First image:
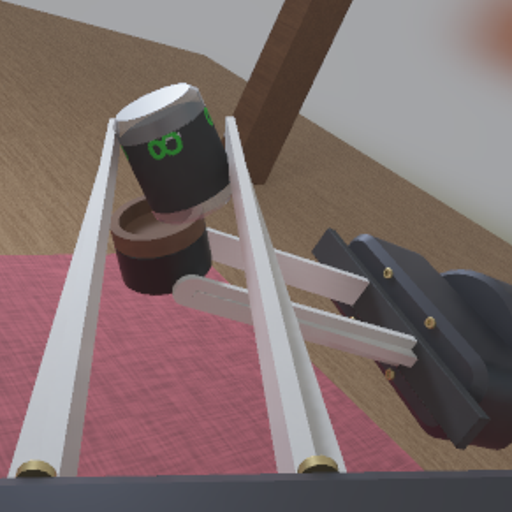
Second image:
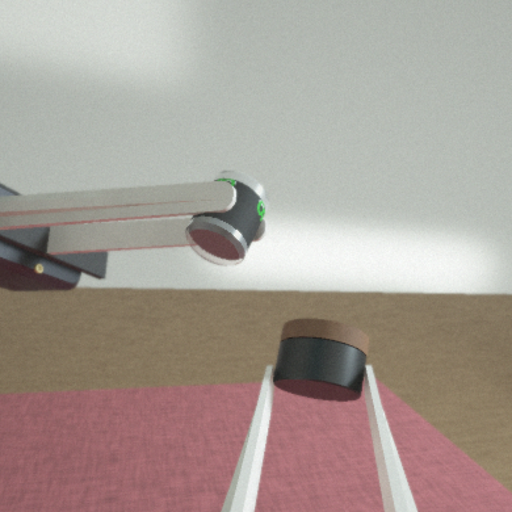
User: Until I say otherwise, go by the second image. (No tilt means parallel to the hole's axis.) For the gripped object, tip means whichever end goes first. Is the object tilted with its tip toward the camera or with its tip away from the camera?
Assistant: It's tilted 10.1° with its tip toward the camera.
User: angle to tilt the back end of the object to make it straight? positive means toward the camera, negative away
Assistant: +10.1°
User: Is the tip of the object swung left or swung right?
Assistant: It's swung left.
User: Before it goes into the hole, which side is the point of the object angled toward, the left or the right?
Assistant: It's angled toward the left.
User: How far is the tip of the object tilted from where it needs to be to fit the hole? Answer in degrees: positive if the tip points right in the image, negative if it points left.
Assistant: -9.6°
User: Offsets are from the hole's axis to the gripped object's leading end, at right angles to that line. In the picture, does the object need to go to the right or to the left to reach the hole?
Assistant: It needs to go to the right.
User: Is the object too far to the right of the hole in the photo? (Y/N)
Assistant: N
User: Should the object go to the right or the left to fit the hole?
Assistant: It should go to the right.
